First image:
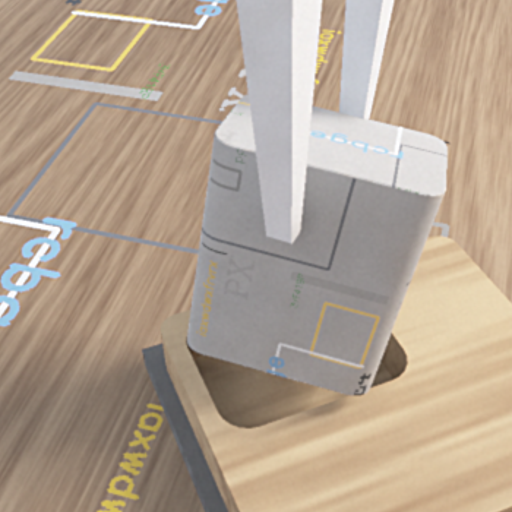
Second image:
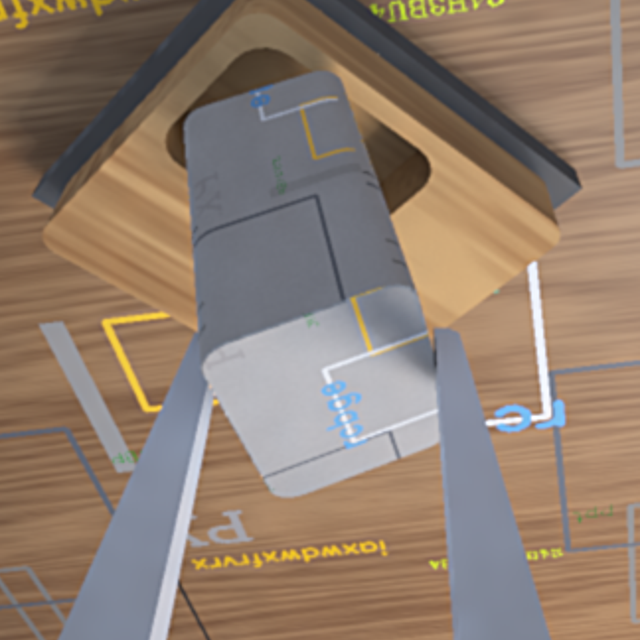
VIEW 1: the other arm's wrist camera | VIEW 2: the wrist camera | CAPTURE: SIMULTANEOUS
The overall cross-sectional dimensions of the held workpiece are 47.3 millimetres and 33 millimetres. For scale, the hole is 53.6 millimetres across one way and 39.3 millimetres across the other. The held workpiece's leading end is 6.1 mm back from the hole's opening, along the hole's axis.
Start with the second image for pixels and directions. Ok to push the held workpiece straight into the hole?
No. Swing the held workpiece's back end 15° left, pivoting on its leading end. Turn it 37° counterclockwise, as seen from its back end. Move the held workpiece 2 mm right. Then slide it straight in.
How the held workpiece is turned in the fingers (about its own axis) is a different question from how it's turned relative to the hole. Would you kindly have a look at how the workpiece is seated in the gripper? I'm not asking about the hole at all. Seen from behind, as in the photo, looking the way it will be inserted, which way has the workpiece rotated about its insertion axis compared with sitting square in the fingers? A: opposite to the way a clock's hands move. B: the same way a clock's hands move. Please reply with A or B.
A
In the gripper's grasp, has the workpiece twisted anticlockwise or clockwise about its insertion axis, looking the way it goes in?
Anticlockwise
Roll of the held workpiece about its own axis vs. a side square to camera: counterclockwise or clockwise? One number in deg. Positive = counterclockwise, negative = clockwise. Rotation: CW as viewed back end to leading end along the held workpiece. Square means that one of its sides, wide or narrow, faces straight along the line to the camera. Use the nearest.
5
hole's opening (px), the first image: (295, 348)
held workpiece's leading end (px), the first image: (286, 336)
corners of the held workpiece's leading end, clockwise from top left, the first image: (216, 281), (379, 325), (367, 401), (181, 348)
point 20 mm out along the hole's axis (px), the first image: (298, 296)
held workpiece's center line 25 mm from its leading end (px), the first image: (307, 254)
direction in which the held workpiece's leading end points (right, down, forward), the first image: [-0.15, 0.74, 0.66]
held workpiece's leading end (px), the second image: (287, 169)
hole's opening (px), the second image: (299, 158)
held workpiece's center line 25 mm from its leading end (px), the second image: (307, 260)
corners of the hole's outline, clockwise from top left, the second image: (259, 33), (446, 168), (334, 263), (150, 147)
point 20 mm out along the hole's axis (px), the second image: (291, 222)
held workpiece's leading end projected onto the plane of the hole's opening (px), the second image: (290, 151)
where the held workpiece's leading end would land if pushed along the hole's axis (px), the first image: (285, 351)
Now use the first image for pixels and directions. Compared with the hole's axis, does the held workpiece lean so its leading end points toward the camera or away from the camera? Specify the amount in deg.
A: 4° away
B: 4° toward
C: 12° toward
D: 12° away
C
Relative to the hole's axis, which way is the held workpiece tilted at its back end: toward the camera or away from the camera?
away
